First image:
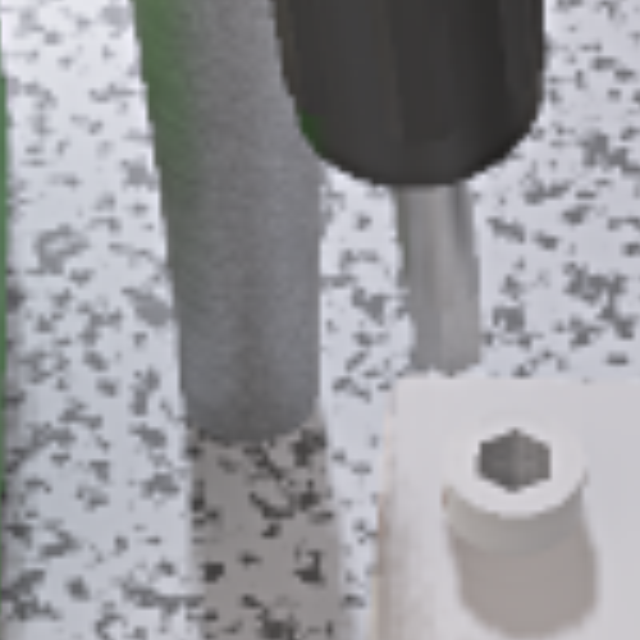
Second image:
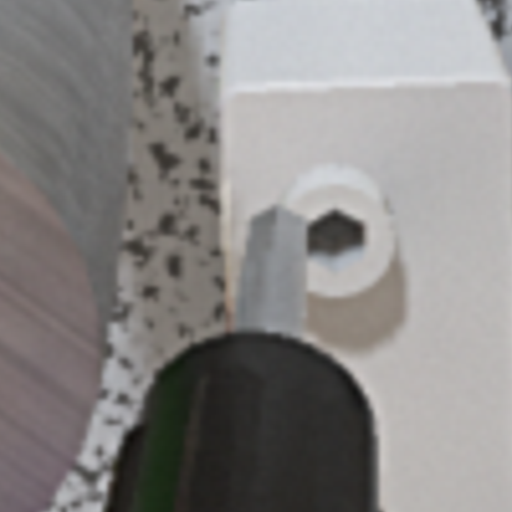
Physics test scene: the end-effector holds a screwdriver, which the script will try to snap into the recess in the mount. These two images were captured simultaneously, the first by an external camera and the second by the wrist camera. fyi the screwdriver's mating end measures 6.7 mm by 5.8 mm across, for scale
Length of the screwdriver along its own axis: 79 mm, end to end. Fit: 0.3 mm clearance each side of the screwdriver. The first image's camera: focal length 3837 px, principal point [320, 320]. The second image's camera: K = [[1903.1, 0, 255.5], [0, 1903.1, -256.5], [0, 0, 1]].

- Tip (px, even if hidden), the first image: [450, 350]
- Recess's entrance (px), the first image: [514, 460]
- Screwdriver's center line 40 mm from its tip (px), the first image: [414, 52]
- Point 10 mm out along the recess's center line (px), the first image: [516, 386]
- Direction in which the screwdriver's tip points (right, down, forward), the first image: [0.10, 0.61, 0.79]
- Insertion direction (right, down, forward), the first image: [0.02, 0.68, 0.74]
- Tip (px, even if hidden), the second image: [279, 231]
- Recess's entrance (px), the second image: [335, 241]
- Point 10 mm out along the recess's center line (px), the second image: [340, 281]
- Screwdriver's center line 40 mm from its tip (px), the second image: [252, 475]
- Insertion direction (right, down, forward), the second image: [-0.01, -0.16, 0.99]
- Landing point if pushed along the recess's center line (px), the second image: [277, 198]
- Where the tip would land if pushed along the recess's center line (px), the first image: [449, 415]
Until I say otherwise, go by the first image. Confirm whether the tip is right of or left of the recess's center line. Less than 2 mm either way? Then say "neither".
Left
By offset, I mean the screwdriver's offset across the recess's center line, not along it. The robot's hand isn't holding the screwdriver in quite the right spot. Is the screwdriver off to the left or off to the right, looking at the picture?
It's off to the left.
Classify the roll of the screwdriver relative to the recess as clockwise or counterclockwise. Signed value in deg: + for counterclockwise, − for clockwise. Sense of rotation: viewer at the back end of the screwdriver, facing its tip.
0
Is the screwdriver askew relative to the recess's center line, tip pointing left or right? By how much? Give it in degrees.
Right, 5 deg
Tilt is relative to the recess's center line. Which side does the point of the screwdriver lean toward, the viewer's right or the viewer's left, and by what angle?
The viewer's right, 5°
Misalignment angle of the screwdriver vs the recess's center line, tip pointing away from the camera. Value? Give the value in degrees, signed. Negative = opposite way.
5
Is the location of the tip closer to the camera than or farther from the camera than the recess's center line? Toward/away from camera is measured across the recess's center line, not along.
Farther
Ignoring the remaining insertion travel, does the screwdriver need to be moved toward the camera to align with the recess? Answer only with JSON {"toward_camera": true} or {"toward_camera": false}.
{"toward_camera": true}
